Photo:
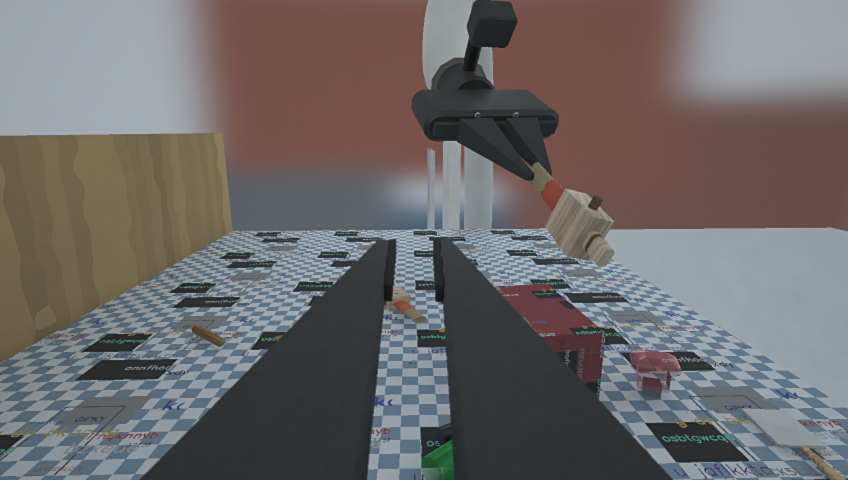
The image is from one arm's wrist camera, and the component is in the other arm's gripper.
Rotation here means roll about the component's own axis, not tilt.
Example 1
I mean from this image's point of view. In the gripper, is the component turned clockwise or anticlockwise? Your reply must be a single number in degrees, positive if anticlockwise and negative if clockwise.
-15.5
